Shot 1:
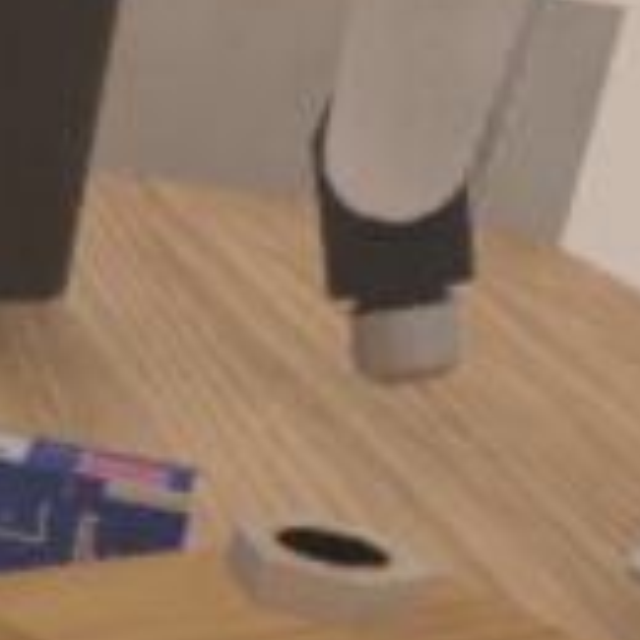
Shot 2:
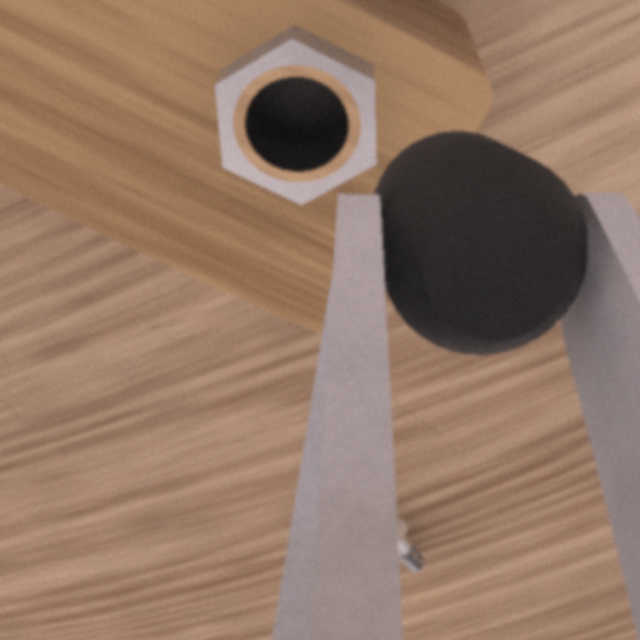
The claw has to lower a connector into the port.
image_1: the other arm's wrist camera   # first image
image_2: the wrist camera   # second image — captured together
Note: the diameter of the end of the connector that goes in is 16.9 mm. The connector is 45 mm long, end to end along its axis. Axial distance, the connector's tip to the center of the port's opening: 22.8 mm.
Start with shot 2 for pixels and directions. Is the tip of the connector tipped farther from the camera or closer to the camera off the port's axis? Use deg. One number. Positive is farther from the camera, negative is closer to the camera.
19.7
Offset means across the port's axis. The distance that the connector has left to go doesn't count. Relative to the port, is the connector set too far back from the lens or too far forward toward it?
Too far back from the lens, 2 mm.
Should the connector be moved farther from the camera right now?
No
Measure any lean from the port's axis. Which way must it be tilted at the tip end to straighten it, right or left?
right
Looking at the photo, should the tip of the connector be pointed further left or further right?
It should be pointed further right.
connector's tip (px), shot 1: (409, 379)
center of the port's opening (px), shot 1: (332, 548)
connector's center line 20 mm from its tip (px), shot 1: (397, 249)
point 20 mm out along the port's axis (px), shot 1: (364, 420)
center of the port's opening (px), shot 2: (296, 125)
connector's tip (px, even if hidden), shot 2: (442, 199)
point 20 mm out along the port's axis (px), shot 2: (288, 180)
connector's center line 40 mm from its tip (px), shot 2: (489, 258)
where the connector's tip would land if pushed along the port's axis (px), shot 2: (431, 134)
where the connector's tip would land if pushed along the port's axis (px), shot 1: (374, 516)
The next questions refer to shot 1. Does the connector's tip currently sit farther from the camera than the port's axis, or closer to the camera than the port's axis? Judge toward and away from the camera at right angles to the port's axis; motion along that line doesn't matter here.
farther
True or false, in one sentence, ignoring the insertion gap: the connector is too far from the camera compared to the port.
True, it is too far from the camera.
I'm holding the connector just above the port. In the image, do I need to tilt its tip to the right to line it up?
No
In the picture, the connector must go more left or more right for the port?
More left
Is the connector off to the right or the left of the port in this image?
The right
